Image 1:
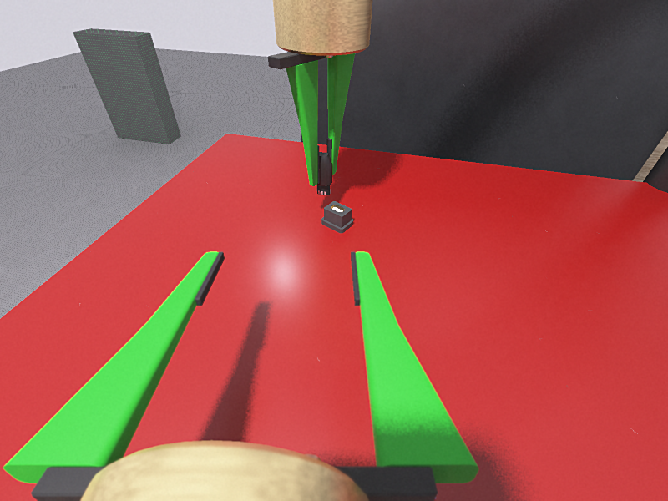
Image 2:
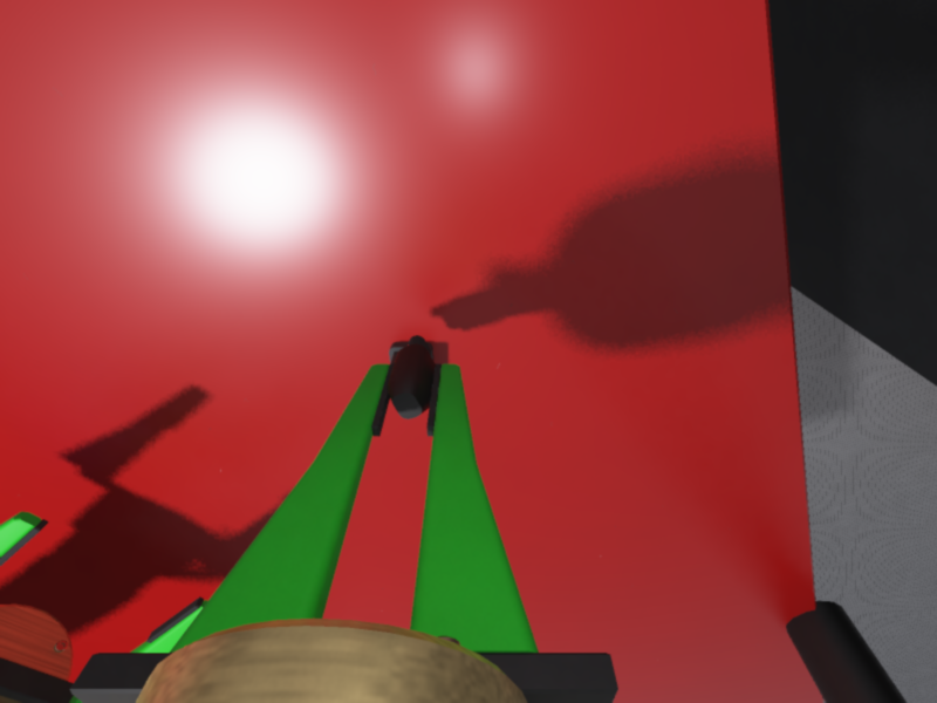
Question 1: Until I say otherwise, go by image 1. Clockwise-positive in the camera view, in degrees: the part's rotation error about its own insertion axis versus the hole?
-22.7°

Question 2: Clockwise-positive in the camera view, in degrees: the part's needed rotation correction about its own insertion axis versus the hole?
22.7°

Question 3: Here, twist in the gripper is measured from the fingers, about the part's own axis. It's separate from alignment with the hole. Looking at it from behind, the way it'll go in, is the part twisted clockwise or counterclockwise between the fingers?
counterclockwise

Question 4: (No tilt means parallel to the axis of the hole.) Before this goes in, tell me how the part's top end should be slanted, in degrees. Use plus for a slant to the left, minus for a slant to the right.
-2.1°

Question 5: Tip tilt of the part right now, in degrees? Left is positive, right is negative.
-2.1°

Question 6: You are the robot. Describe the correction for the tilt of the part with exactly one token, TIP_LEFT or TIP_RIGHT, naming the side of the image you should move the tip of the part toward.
TIP_LEFT

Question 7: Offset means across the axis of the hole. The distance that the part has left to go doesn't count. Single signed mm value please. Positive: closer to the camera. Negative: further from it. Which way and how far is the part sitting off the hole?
-18.5

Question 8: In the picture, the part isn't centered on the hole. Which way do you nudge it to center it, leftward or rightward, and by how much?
Rightward, 12.7 mm
